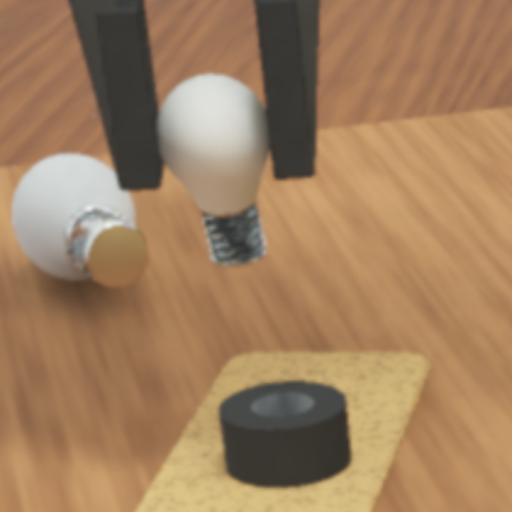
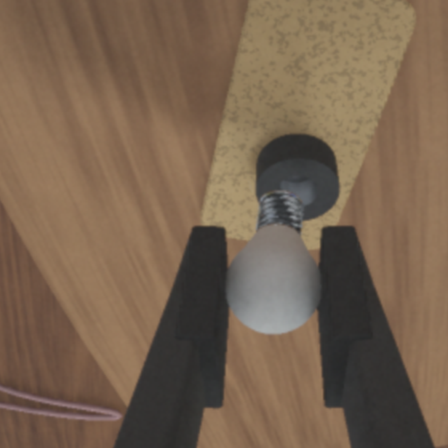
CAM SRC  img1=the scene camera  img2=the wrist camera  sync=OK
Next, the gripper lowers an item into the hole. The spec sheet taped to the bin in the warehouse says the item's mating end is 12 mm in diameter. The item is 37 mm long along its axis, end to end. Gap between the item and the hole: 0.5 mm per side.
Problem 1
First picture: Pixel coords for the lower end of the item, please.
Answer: (239, 255)
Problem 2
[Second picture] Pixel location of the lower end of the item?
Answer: (281, 203)
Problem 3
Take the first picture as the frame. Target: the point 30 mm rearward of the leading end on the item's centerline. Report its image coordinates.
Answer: (210, 116)
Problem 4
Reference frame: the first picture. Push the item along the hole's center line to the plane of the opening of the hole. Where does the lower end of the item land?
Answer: (254, 374)
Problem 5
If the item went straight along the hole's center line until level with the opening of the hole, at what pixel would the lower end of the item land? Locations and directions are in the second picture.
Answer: (280, 144)
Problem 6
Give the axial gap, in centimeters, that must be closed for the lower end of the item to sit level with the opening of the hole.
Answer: 2.61 cm
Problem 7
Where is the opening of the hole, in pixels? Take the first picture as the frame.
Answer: (282, 404)
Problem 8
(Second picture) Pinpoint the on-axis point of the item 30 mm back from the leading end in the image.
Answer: (272, 299)
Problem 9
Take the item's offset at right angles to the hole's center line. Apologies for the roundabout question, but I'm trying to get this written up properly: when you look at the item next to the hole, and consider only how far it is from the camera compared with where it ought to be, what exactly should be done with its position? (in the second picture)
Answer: Move it farther from the camera
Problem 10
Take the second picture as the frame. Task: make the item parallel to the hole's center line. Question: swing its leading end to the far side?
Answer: yes
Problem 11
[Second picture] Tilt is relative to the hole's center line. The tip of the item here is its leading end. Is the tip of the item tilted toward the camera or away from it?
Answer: toward
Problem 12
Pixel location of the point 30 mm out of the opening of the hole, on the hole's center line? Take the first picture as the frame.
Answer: (266, 263)
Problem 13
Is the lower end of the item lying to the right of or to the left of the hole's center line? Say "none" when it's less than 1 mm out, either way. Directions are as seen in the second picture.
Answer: left
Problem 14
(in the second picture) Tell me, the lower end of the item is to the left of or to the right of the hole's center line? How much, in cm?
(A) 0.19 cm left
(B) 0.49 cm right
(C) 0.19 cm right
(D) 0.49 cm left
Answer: D
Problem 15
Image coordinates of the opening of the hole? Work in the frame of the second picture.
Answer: (297, 191)
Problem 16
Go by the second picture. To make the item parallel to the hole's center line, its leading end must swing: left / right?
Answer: left
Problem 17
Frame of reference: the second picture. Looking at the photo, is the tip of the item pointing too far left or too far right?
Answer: It's pointing too far right.
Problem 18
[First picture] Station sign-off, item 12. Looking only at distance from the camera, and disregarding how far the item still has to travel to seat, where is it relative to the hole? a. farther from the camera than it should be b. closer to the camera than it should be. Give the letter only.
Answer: a
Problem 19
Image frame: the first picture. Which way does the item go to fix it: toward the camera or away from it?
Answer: Toward the camera, 19.1 mm.
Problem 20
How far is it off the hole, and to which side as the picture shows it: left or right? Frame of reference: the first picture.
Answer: 5.2 mm to the left
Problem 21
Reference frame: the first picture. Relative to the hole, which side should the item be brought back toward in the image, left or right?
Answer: Right
